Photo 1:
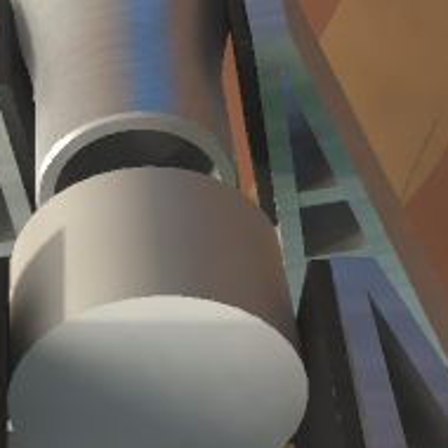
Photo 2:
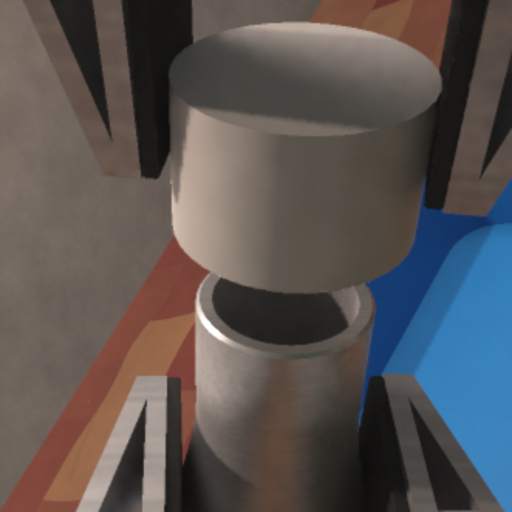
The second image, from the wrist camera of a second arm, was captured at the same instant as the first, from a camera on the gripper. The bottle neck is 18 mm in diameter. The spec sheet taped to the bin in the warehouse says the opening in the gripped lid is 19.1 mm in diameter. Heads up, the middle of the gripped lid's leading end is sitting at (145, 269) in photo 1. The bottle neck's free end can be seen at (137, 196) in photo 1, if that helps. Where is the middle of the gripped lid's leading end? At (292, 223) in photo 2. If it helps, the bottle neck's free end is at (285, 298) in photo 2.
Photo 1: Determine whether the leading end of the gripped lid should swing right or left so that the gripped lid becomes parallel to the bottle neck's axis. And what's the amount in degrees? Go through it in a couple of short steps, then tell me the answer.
Leading end at (145, 269)
10 mm back along its center line: (153, 358)
If it were straight, that would be at (153, 358)
The difference has a component of 0.2 px left
At about 12.97 px/mm, that's 0.2 / 12.97 = 0.0 mm
Its back end leans asin(0.0 / 10) = 0° that way
=> 0°
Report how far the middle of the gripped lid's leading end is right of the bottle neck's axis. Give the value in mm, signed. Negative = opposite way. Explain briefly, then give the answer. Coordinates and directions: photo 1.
Leading end at (145, 269), bottle neck at (137, 196)
Gap along the axis ≈ 9.0 mm
Pushed straight on, it lands at (139, 199)
Its miss has a component of 1.6 px right
Scale that way ≈ 11.43 px/mm
Offset = 1.6 / 11.43 = 0.1 mm
=> 0.1
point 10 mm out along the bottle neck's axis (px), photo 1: (144, 274)
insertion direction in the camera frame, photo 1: [-0.01, -0.64, 0.77]
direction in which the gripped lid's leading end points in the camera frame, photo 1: [0.00, -0.64, 0.77]
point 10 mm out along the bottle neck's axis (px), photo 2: (291, 212)
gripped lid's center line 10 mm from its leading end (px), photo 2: (300, 124)
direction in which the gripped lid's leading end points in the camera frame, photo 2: [0.00, 0.75, 0.66]
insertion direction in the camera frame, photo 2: [0.00, 0.76, 0.65]
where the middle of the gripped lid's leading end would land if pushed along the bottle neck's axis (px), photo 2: (286, 300)
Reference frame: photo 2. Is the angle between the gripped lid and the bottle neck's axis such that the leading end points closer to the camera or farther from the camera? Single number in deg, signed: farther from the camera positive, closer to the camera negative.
0
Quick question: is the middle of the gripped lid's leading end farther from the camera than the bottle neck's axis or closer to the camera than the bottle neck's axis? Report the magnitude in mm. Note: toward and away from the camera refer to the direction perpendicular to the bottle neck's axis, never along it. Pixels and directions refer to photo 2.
0.4 mm closer
